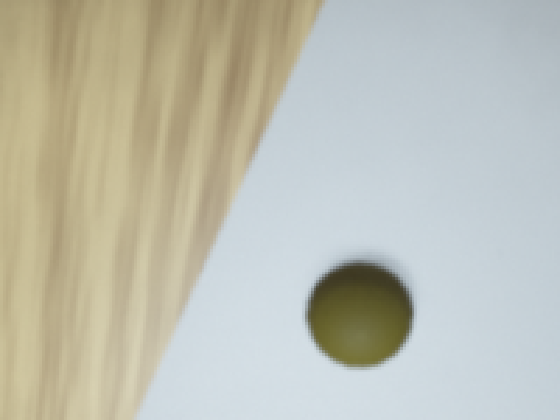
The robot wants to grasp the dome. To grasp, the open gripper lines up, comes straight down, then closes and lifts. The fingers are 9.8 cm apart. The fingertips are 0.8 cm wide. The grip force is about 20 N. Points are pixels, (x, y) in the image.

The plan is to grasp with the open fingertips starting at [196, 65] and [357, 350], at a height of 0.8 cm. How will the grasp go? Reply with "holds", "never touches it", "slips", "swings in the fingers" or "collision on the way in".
collision on the way in
